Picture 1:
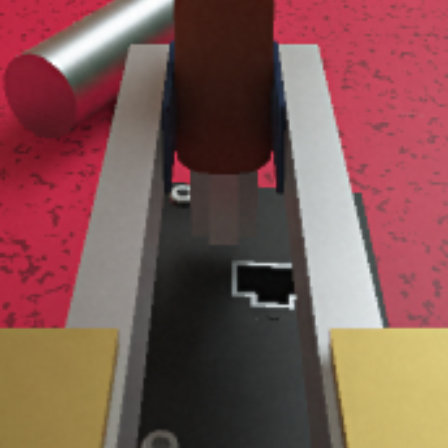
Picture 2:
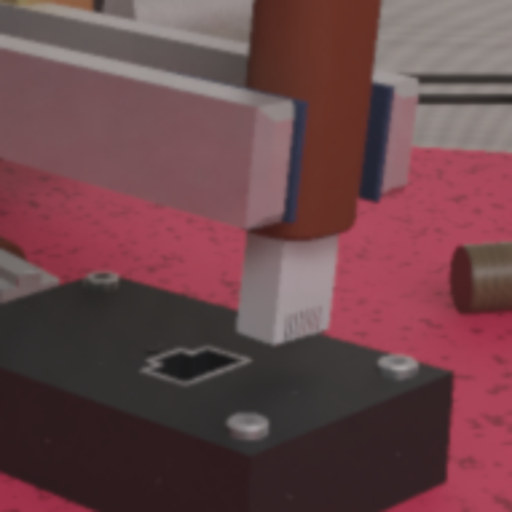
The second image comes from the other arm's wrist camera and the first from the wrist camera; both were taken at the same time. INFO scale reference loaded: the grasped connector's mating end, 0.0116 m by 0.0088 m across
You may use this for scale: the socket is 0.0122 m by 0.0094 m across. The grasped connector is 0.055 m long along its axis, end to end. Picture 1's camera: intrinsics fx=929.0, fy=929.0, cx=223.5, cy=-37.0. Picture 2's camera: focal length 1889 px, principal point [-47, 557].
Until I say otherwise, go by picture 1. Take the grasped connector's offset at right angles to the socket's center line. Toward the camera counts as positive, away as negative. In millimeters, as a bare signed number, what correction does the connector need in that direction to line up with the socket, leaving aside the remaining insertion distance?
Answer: 7
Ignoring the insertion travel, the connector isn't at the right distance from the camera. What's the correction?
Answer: Bring it closer to the camera.
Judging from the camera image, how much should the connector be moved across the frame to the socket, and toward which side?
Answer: 9 mm toward the right
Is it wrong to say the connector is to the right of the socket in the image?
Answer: Yes
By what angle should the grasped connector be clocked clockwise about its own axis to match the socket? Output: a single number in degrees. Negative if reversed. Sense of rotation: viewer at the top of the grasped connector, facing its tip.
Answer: 1
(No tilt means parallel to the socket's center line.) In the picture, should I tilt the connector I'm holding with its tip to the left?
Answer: Yes
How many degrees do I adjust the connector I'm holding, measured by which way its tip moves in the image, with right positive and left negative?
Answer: -3°
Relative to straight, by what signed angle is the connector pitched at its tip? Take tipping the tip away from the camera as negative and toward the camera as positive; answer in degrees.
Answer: +2°
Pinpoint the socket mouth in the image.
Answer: [271, 280]
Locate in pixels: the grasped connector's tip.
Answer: [223, 227]
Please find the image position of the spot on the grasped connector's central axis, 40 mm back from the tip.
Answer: [223, 22]
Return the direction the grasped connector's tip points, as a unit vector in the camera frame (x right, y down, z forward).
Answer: [0.00, 0.94, 0.33]
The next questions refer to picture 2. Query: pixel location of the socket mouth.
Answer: [196, 365]
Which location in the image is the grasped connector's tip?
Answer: [282, 332]
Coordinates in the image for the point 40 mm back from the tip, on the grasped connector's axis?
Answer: [313, 36]
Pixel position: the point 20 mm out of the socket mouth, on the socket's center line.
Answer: [198, 225]
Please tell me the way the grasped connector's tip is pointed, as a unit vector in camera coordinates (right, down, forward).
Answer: [-0.03, 0.90, 0.43]
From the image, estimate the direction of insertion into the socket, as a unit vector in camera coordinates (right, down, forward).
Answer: [0.05, 0.90, 0.43]
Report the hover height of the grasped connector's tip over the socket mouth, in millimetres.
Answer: 5 mm
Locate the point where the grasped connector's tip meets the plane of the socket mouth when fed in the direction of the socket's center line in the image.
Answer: [281, 363]
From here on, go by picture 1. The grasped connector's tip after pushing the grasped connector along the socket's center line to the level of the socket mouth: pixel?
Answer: [222, 247]
